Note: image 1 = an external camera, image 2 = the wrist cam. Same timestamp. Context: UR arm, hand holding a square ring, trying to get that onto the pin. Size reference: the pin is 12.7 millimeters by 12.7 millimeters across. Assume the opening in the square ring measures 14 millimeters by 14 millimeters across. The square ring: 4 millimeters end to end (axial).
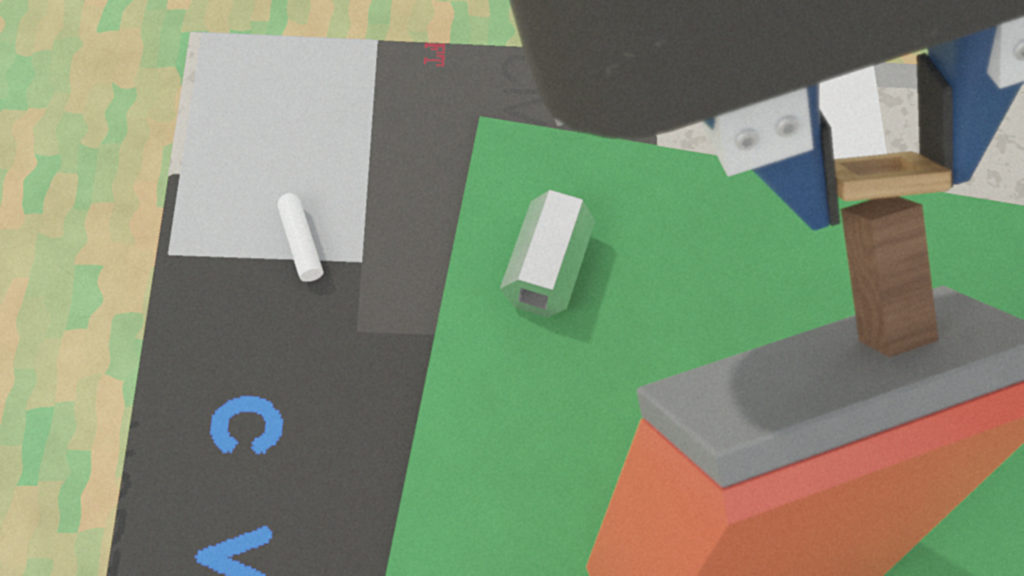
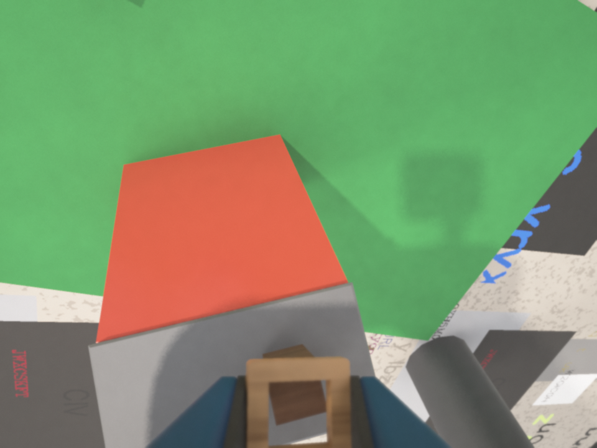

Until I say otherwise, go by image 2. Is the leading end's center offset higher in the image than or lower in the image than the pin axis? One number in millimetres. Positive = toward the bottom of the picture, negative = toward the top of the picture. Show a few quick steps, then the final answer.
Leading end at (296, 410), pin at (296, 391)
Gap along the axis ≈ 5.9 mm
Pushed straight on, it lands at (294, 404)
Its miss has a component of 12.9 px toward the bottom of the picture
Scale that way ≈ 4.4 px/mm
Offset = 12.9 / 4.4 = 2.9 mm
So: 2.9
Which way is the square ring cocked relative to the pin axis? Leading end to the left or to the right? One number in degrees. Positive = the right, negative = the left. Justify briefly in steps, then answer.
Leading end at (296, 410)
10 mm back along its center line: (307, 421)
If it were straight, that would be at (300, 422)
The difference has a component of 6.3 px to the right
At about 4.89 px/mm, that's 6.3 / 4.89 = 1.3 mm
Its rear end leans asin(1.3 / 10) = 7° that way, so its leading end points to the left
So: -7
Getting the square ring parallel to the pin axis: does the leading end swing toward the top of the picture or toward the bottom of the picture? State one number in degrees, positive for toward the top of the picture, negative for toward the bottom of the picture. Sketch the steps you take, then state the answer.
Leading end at (296, 410)
10 mm back along its center line: (307, 421)
If it were straight, that would be at (300, 422)
The difference has a component of 1.5 px toward the top of the picture
At about 5.18 px/mm, that's 1.5 / 5.18 = 0.3 mm
Its rear end leans asin(0.3 / 10) = 2° that way, so its leading end points toward the bottom of the picture
So: 2
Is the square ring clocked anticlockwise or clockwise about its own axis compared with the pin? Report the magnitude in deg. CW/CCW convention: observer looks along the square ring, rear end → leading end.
13° clockwise
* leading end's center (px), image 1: (879, 184)
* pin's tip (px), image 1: (880, 206)
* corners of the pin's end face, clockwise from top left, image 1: (840, 208), (890, 193), (922, 204), (871, 220)
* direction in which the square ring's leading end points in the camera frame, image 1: [0.08, 0.95, 0.29]
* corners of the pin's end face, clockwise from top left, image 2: (264, 371), (315, 358), (328, 411), (276, 425)
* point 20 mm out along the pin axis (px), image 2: (305, 412)
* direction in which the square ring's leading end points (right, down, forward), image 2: [-0.22, 0.18, 0.96]
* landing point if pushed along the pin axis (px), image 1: (883, 210)
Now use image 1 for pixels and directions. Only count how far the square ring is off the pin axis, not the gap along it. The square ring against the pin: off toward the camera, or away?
toward the camera
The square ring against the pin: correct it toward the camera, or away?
away
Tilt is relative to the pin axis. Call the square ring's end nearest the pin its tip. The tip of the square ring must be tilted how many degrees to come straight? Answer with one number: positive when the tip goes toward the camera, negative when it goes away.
-4°
